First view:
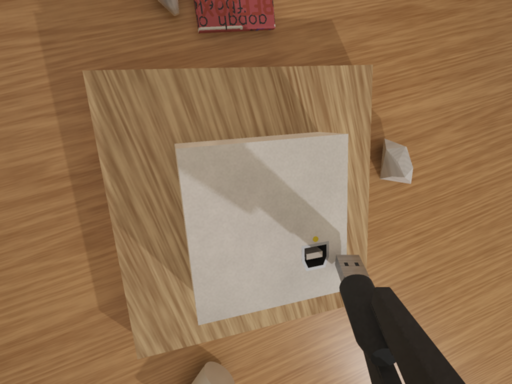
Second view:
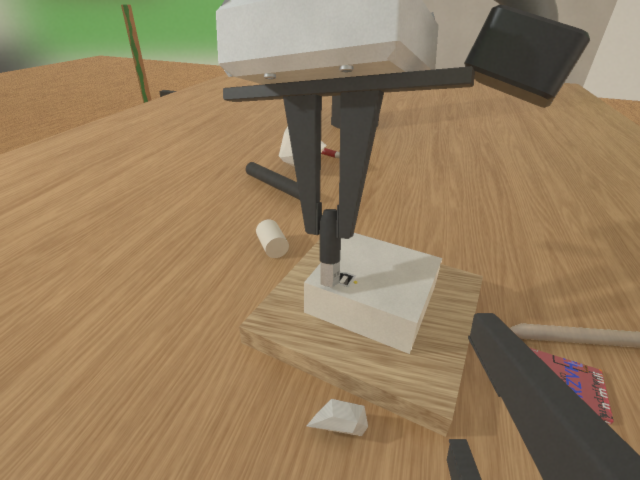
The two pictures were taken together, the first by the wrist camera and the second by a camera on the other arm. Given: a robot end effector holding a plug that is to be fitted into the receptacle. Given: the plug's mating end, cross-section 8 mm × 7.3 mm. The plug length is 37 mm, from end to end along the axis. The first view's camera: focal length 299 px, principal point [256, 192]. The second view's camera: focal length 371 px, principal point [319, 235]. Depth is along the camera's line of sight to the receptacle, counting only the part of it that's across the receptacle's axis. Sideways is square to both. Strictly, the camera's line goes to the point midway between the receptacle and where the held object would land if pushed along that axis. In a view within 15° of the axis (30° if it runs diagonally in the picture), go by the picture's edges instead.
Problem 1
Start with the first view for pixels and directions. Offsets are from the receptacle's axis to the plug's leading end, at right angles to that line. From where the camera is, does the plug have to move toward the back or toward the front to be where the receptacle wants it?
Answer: front

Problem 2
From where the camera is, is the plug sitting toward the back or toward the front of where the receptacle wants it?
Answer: back

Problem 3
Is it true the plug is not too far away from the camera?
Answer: No

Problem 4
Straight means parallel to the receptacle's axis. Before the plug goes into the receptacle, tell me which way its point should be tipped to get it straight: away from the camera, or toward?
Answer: Toward

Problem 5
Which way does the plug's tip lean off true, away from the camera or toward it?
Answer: Away

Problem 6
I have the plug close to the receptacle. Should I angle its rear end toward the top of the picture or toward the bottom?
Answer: Top

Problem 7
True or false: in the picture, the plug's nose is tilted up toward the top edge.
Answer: True

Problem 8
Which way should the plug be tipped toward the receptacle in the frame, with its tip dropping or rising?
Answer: dropping
